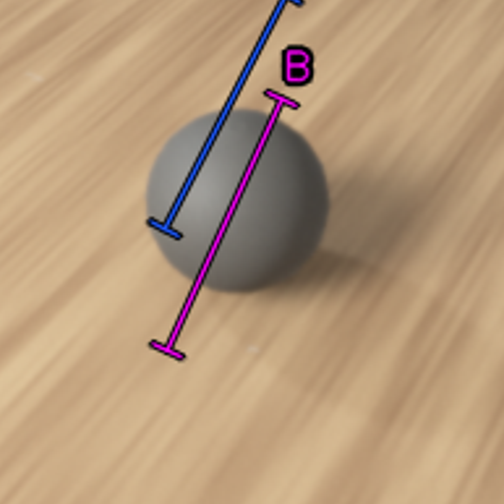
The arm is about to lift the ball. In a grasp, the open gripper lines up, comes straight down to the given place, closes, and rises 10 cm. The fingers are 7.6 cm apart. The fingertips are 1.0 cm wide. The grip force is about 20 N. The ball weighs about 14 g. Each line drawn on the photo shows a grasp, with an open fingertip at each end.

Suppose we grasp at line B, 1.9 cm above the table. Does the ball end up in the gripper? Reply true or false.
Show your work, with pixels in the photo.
Open fingertips: (167, 350) and (281, 99)
Way in: clear.
The fingers overlap it by 1.7 cm from their tips.
Width at the pads: 3.4 cm
Once gripped, the pads press on it about 10° from head-on.
Weight: about 14 g
Center of mass: (237, 201), 0.1 cm horizontally from the middle of where it's gripped
The pads can hold that.
Answer: true
